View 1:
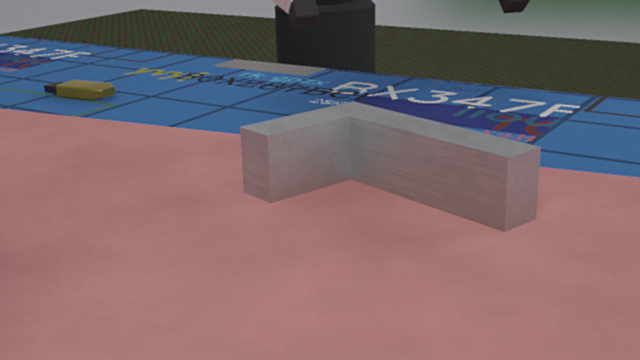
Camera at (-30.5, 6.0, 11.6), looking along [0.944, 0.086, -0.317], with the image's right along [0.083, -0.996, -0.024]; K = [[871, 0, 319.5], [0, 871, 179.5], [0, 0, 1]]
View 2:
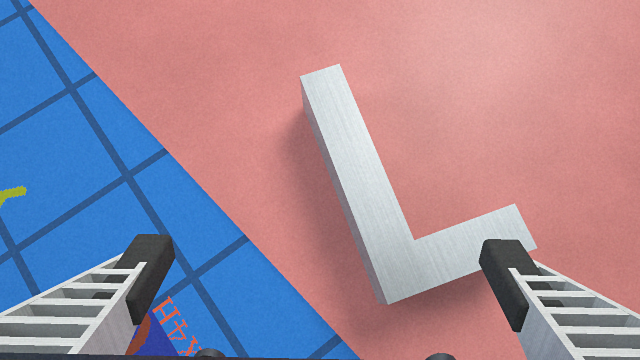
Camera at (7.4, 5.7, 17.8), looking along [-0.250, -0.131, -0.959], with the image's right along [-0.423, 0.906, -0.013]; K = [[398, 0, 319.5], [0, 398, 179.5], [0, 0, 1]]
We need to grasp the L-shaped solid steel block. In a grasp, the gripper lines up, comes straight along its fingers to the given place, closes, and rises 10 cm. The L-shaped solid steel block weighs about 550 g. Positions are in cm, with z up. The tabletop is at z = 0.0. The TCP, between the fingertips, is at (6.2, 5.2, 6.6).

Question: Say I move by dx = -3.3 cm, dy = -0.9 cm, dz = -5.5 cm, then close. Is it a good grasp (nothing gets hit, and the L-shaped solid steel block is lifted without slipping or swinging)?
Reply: No.

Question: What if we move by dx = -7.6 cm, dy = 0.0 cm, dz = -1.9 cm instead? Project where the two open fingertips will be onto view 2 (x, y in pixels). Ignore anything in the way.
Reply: (296, 68) and (526, 70)

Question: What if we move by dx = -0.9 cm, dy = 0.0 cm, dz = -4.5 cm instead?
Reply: (226, 240) and (444, 243)

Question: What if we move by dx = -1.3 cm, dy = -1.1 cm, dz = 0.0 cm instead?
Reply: (165, 189) and (459, 193)

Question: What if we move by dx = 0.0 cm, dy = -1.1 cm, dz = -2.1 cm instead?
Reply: (169, 240) and (426, 244)

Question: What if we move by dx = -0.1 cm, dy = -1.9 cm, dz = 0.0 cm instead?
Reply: (119, 216) and (417, 220)

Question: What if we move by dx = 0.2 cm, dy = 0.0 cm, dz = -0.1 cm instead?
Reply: (171, 252) and (477, 257)

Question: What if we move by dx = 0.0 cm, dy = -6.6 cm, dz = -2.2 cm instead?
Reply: (38, 175) and (277, 178)

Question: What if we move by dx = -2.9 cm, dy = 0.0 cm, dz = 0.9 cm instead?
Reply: (215, 149) and (525, 153)
